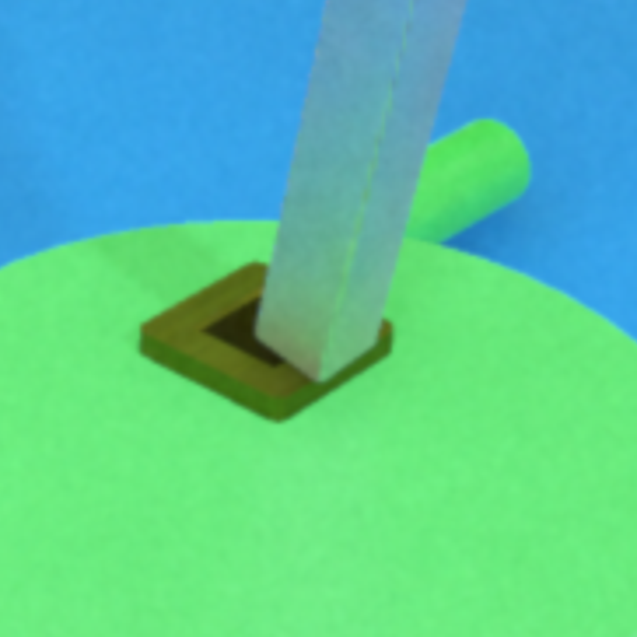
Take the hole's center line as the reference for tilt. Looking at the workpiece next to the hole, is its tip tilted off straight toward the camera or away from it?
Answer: Its tip is tilted off away from the camera.
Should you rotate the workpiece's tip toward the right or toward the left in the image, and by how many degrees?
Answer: Toward the right, 6°
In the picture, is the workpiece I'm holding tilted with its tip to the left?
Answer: Yes
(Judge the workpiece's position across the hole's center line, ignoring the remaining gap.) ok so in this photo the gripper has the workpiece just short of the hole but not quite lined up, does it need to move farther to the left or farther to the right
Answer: farther to the left
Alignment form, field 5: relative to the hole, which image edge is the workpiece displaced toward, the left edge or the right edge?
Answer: Right edge
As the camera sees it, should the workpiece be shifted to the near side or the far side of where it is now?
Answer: the far side
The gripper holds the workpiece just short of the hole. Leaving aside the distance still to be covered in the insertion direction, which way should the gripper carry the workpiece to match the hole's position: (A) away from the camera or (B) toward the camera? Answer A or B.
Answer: A
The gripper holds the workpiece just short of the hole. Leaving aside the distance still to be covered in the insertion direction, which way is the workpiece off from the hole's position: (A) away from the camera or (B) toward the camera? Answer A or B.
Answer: B
